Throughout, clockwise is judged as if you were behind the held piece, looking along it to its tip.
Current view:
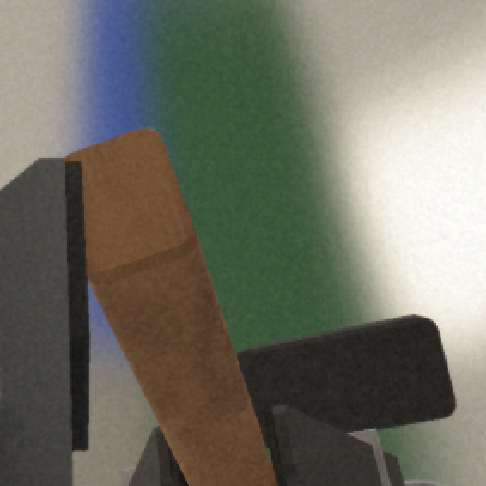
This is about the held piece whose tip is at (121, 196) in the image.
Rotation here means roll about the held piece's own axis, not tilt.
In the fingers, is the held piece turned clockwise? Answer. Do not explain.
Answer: yes
